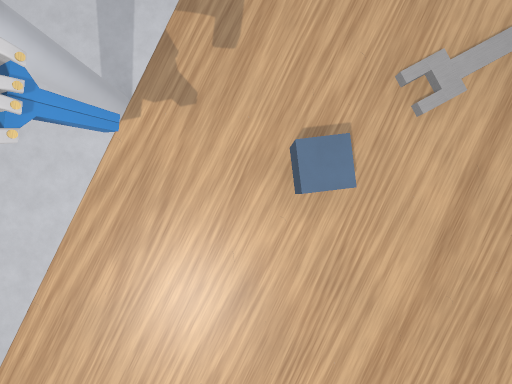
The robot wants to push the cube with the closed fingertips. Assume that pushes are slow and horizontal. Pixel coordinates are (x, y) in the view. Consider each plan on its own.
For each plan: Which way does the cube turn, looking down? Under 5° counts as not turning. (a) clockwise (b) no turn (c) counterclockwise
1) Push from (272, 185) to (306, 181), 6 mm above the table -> c
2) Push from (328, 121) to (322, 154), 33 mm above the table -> b
